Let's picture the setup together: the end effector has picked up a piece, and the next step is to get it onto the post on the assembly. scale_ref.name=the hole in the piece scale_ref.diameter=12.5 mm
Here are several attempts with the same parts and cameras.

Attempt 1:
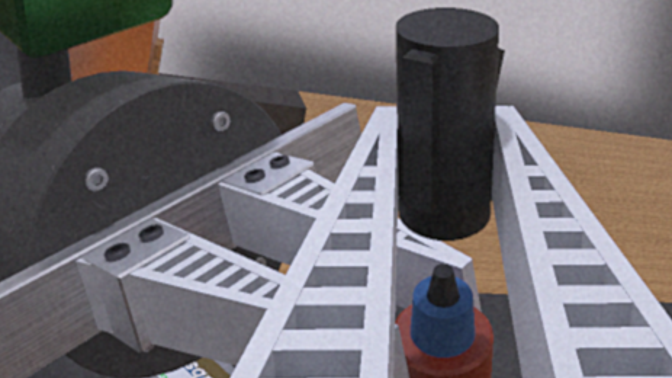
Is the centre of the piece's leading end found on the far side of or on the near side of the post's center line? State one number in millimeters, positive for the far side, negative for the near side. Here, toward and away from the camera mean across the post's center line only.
0.0

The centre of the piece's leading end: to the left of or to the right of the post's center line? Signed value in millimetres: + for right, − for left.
0.0
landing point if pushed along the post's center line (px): (443, 270)

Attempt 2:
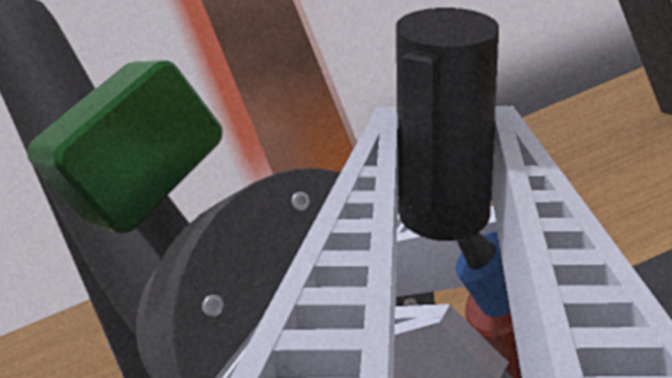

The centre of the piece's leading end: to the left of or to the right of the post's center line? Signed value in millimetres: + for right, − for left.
-0.4
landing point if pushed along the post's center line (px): (462, 234)

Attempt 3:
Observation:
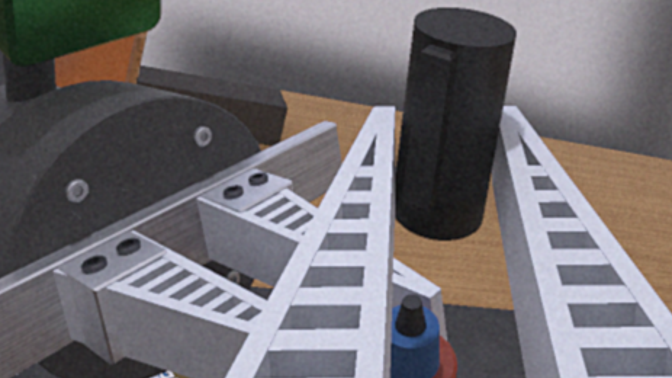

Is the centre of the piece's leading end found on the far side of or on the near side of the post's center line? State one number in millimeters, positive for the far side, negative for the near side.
-1.4

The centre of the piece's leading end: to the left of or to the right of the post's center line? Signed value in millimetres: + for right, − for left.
3.1
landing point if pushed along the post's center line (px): (429, 308)

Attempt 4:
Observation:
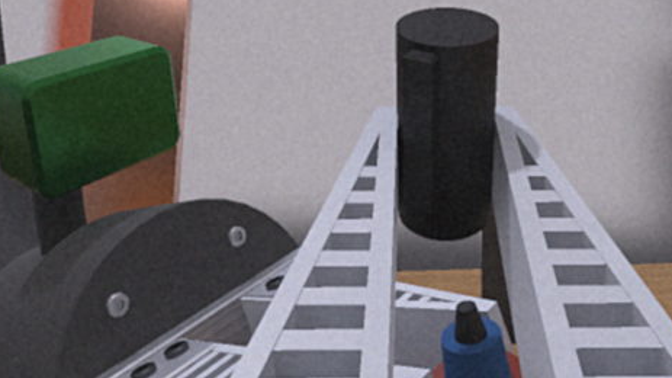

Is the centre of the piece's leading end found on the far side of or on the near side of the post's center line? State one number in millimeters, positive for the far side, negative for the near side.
-1.3

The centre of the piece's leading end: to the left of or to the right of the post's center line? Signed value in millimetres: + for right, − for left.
-0.9
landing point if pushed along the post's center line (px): (461, 311)

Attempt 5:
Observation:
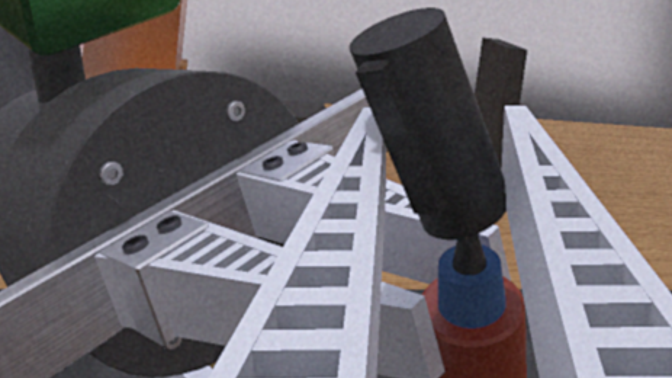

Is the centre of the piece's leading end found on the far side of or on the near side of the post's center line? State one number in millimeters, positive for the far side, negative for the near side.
1.8

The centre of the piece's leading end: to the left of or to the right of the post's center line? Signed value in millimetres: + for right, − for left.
0.0
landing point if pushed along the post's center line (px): (467, 229)

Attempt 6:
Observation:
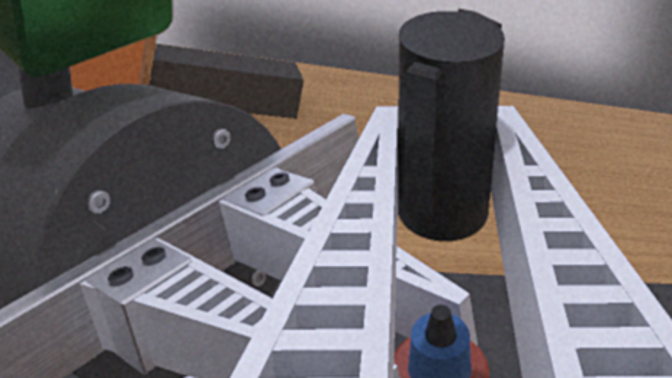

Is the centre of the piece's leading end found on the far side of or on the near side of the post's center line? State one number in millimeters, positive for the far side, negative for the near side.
2.4

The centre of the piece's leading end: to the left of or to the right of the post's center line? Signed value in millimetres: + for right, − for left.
-0.2
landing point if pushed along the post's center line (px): (440, 301)

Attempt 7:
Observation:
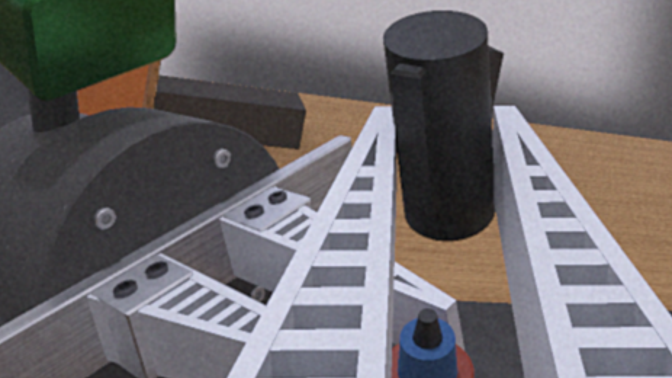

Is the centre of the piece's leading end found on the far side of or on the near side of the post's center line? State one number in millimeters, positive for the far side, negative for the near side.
-4.0

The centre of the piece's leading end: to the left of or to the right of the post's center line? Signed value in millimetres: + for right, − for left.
3.5
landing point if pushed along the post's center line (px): (447, 332)

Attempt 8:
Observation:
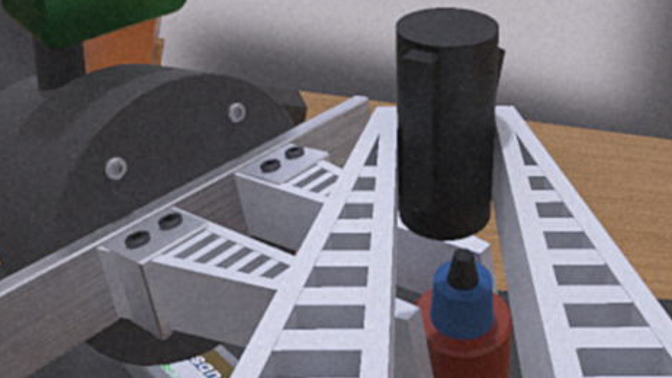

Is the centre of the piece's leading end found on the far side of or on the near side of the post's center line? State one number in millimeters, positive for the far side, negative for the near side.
-3.0

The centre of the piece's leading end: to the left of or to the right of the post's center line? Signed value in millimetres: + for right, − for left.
-3.3
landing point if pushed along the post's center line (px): (443, 265)
